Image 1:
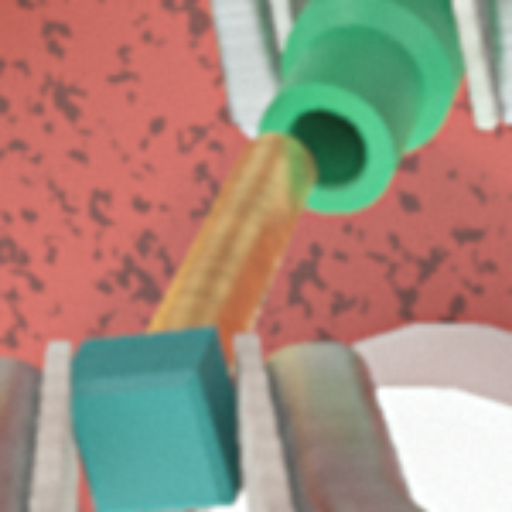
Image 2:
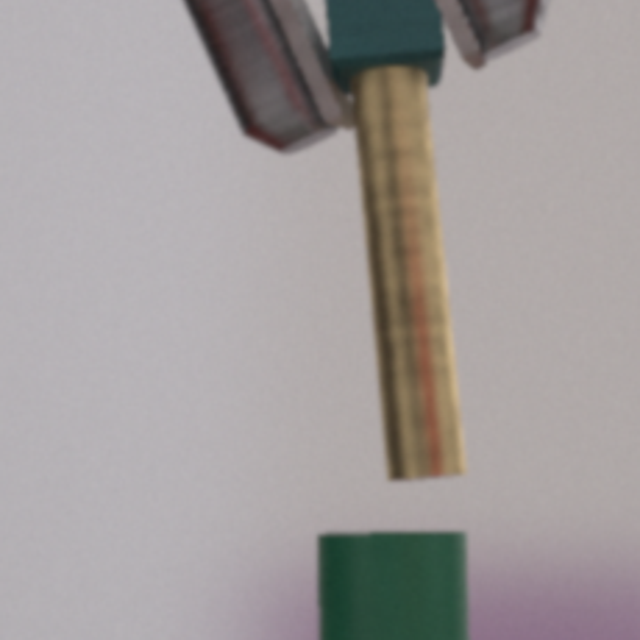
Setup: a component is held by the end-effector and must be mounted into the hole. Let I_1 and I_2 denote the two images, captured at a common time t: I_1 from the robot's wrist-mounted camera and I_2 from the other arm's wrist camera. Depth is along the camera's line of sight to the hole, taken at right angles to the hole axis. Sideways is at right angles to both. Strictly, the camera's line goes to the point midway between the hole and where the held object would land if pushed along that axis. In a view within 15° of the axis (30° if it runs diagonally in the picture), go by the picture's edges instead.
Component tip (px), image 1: [276, 169]
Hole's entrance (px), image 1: [324, 149]
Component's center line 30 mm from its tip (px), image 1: [142, 450]
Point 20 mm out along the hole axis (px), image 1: [228, 319]
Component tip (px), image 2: [427, 477]
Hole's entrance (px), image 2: [392, 533]
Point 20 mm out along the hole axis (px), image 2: [386, 206]
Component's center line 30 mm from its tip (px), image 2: [380, 3]
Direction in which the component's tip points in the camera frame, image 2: [0.09, 0.97, -0.21]
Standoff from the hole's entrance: 3.2 mm
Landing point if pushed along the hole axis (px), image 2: [428, 532]
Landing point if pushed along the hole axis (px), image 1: [290, 146]
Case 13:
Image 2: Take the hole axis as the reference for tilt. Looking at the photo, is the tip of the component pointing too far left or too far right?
It's pointing too far right.
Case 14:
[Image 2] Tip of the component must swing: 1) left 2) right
1
